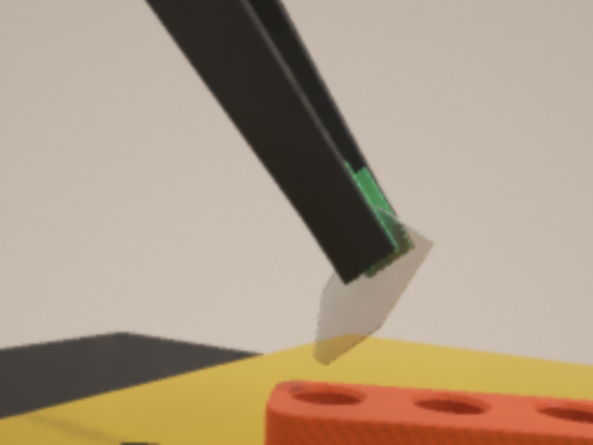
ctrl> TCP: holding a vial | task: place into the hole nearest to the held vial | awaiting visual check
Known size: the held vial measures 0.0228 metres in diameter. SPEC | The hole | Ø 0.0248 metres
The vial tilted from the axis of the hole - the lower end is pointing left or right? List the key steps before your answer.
Lower end at [320, 360]
50 mm back along its center line: [400, 228]
If it were straight, that would be at [330, 206]
The difference has a component of 71.1 px right
At about 3.14 px/mm, that's 71.1 / 3.14 = 22.6 mm
Its rear end leans asin(22.6 / 50) = 27° that way, so its lower end points left
=> left
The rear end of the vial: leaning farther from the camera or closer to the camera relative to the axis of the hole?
closer
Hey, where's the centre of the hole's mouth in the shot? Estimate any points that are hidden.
[327, 394]
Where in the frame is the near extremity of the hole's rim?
[326, 403]
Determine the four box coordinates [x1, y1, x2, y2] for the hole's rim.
[291, 386, 362, 403]
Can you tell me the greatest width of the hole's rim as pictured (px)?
71 px
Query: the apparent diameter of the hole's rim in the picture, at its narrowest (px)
17 px
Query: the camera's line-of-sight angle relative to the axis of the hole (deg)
76°
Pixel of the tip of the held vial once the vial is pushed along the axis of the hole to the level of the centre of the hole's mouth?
[318, 392]
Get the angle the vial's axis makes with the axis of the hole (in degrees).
28°
